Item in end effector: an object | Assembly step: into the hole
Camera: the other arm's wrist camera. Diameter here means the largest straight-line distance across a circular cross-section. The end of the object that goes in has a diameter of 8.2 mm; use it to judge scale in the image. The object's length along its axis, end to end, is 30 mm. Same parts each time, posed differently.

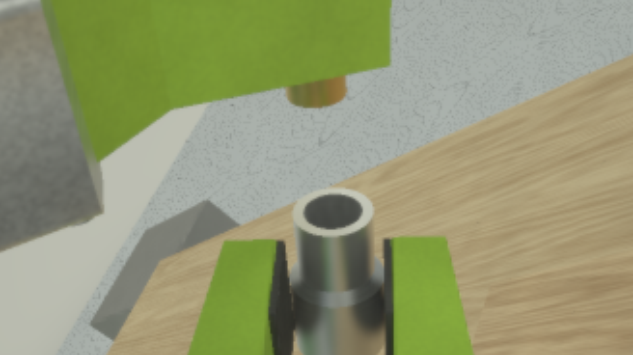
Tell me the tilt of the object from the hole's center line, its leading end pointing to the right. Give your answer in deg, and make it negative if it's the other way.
1
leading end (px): [316, 95]
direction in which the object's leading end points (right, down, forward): [0.07, 0.82, 0.56]

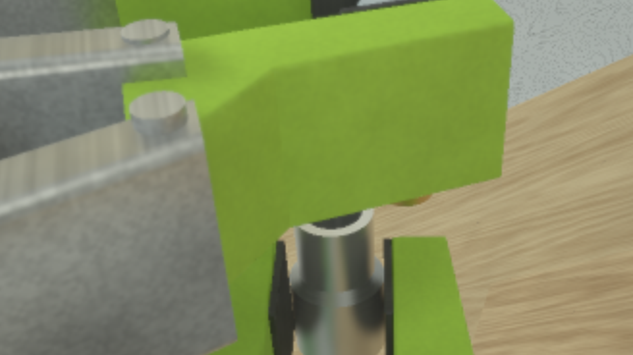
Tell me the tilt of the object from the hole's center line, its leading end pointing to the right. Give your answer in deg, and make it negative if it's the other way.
0
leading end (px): [404, 189]
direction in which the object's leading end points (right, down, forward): [0.06, 0.78, 0.62]

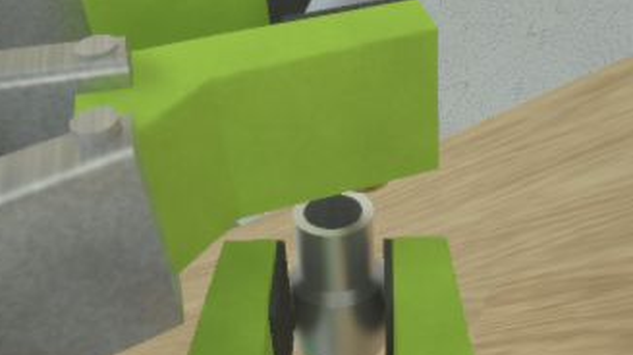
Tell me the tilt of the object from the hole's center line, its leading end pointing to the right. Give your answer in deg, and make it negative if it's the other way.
2
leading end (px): [364, 176]
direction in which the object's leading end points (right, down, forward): [0.09, 0.75, 0.65]

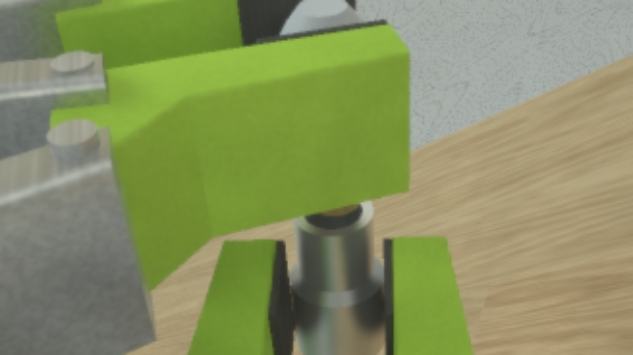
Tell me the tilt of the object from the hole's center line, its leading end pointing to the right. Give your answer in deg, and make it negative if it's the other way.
0
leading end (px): [334, 200]
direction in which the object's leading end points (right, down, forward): [0.06, 0.78, 0.62]

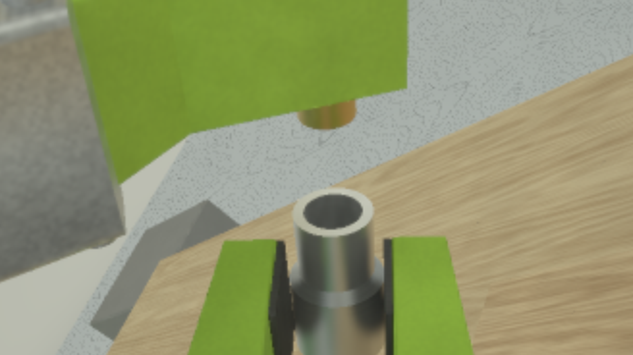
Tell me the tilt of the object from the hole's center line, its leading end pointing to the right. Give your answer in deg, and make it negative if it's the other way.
0
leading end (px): [326, 115]
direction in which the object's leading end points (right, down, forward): [0.06, 0.78, 0.62]

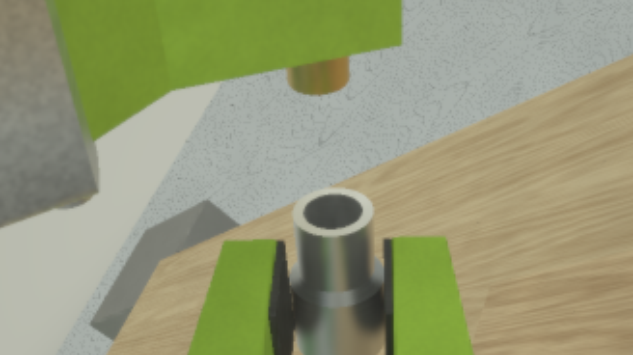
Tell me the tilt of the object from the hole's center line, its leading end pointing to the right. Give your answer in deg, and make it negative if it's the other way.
0
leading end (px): [318, 80]
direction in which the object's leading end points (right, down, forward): [0.06, 0.78, 0.62]

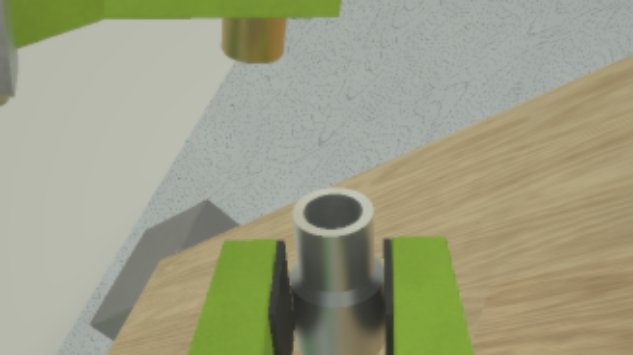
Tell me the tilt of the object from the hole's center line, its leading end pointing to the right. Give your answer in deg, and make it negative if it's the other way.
-10
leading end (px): [252, 51]
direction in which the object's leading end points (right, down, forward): [-0.11, 0.81, 0.58]

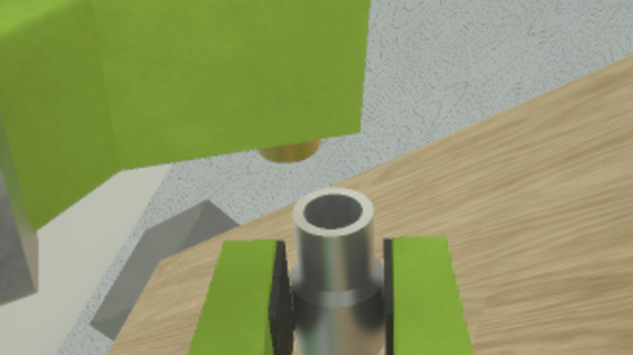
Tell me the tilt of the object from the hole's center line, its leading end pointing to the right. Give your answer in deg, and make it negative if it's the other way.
0
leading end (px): [288, 146]
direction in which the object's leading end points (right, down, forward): [0.06, 0.78, 0.62]
